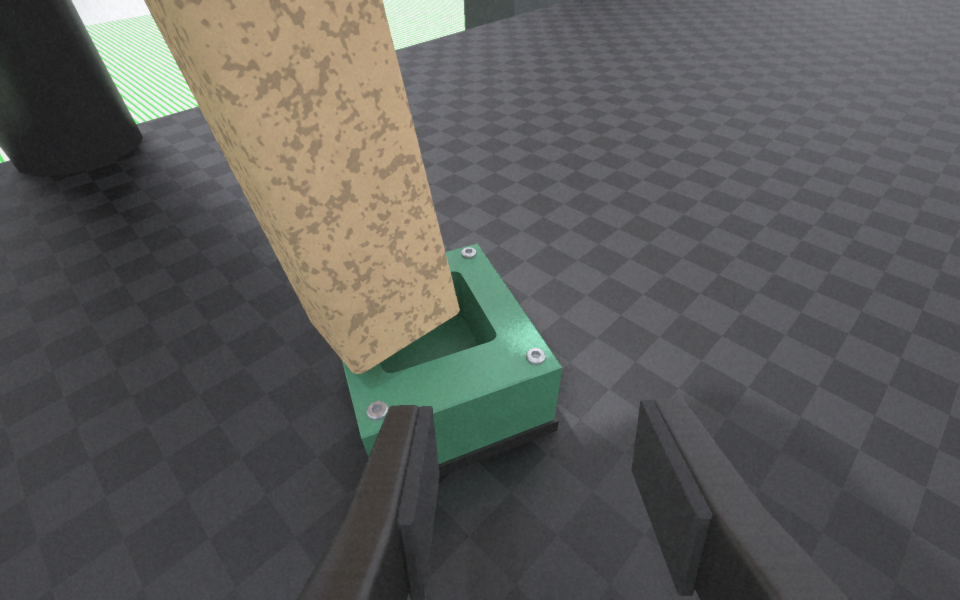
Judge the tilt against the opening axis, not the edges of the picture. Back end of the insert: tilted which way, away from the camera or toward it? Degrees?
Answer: Away from the camera, 6°

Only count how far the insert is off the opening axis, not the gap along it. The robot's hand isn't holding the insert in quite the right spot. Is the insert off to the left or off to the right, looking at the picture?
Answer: It's off to the left.

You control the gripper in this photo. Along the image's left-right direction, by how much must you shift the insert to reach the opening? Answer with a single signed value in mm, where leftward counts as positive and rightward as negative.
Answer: -12.3 mm

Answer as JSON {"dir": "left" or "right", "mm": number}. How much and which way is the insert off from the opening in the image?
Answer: {"dir": "left", "mm": 12.3}

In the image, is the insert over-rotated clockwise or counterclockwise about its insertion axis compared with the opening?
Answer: counterclockwise

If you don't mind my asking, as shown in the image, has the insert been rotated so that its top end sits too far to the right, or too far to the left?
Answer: Its top end sits 7° too far to the left.

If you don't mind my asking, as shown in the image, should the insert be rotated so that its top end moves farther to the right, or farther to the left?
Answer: Its top end should move 7° farther to the right.

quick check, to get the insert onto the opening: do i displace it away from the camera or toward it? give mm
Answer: away from the camera, 2.0 mm

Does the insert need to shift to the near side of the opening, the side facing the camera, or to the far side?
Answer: far

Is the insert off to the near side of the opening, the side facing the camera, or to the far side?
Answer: near
